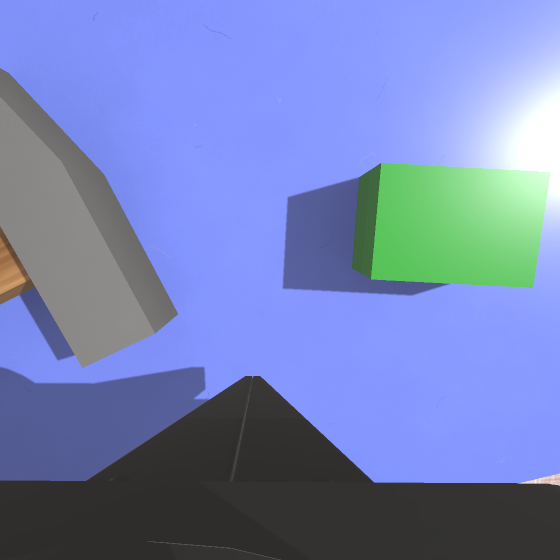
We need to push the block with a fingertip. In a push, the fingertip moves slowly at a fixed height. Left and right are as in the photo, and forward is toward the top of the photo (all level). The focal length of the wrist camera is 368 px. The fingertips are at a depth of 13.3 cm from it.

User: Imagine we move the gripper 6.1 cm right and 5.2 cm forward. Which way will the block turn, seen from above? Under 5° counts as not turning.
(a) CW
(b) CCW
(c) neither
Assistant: a

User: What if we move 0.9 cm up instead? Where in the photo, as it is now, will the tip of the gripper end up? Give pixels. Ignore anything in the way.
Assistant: (251, 399)

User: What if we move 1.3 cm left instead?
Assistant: (217, 388)
